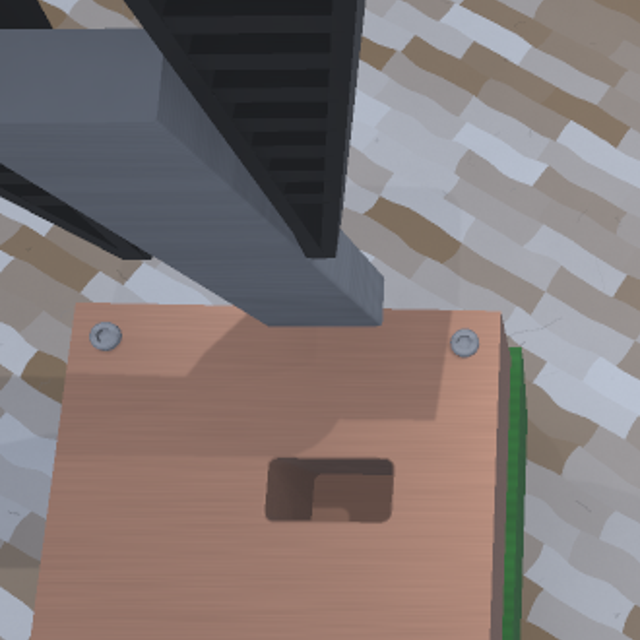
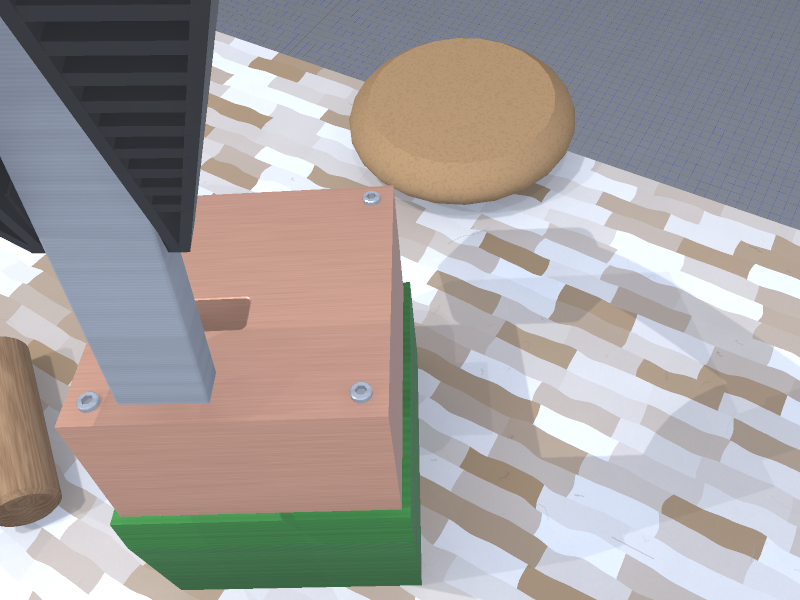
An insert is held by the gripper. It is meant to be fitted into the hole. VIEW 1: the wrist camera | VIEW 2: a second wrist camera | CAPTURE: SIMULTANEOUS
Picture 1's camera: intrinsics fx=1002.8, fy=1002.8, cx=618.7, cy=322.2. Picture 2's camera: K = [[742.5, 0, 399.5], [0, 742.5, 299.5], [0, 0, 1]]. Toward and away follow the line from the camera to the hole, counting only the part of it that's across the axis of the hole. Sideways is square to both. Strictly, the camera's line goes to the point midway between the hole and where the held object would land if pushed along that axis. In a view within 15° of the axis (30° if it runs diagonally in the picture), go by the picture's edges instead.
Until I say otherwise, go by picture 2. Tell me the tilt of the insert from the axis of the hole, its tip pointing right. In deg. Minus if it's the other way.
-4
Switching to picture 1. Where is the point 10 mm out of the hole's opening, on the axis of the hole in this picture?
[313, 484]
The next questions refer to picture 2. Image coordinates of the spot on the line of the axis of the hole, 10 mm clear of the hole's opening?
[193, 283]
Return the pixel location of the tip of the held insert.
[167, 387]
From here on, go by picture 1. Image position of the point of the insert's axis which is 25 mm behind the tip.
[268, 254]
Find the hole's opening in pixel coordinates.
[329, 489]
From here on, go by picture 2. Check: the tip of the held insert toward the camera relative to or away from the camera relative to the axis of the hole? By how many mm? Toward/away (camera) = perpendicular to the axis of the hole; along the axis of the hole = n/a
24 mm toward
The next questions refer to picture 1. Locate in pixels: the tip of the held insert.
[325, 300]
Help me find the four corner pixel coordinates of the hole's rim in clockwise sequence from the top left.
[268, 457], [393, 459], [389, 521], [263, 520]
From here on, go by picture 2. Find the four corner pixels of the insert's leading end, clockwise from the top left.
[126, 371], [216, 370], [209, 403], [115, 404]
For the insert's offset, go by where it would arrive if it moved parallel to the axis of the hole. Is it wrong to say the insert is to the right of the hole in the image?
Yes
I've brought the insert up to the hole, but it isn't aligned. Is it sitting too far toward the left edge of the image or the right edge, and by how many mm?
The left edge, 13 mm
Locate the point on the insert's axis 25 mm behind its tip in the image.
[131, 294]
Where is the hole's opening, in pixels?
[206, 314]
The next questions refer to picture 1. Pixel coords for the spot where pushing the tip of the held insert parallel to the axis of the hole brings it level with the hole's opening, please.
[339, 316]
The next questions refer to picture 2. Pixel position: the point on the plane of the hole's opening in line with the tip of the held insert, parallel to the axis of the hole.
[182, 417]
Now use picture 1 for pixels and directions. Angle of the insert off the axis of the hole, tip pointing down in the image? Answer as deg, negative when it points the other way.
-1
